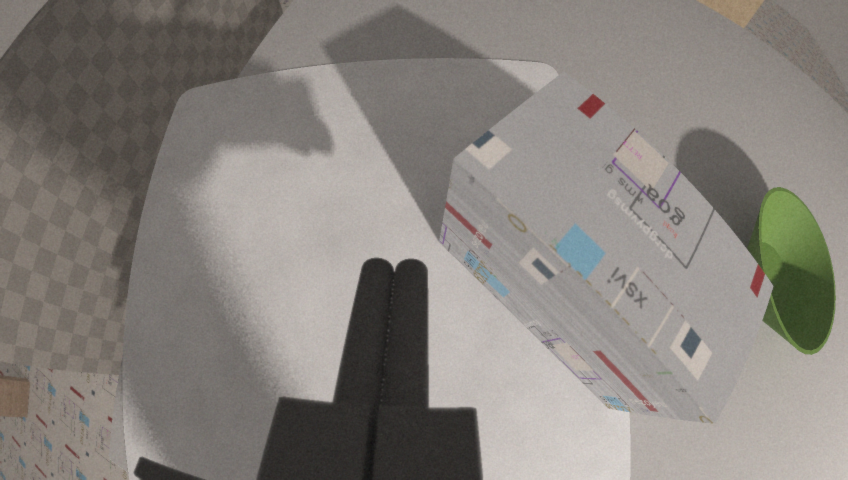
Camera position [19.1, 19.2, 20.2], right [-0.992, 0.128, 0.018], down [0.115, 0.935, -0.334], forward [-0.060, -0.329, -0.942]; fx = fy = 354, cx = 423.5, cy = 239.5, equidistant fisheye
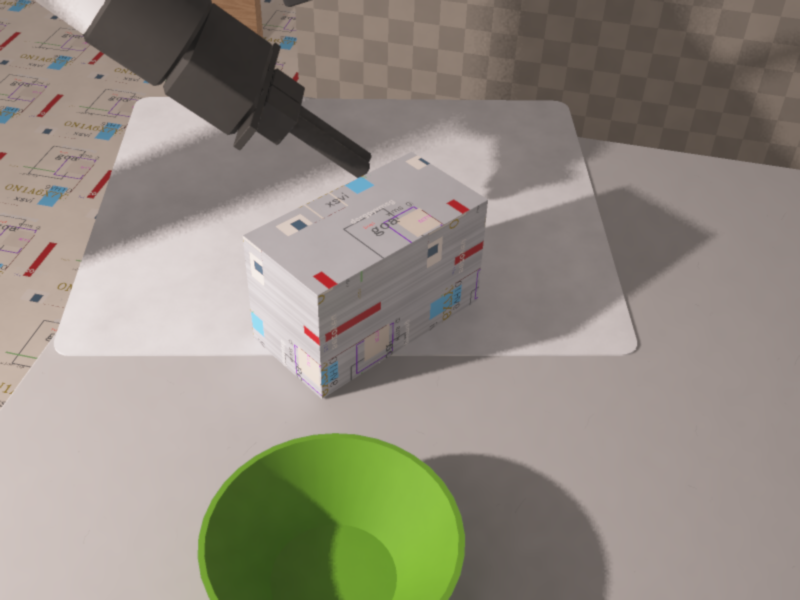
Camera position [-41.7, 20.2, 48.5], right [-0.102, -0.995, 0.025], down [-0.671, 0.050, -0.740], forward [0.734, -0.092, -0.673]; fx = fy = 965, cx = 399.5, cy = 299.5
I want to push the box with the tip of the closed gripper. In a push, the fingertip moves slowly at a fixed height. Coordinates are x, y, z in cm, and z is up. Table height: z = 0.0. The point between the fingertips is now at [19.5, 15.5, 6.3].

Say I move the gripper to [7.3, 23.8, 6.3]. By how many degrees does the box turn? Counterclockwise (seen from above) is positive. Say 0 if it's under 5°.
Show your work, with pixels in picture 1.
The push goes from [394, 270] to [679, 401].
In picture 1, it goes mostly right.
The center of mass is at [601, 263]. Projected to the push's height, it's at [617, 253].
The push's line passes below the center of mass.
Pushing right, below the center of mass, turns it counterclockwise.
Answer: 9
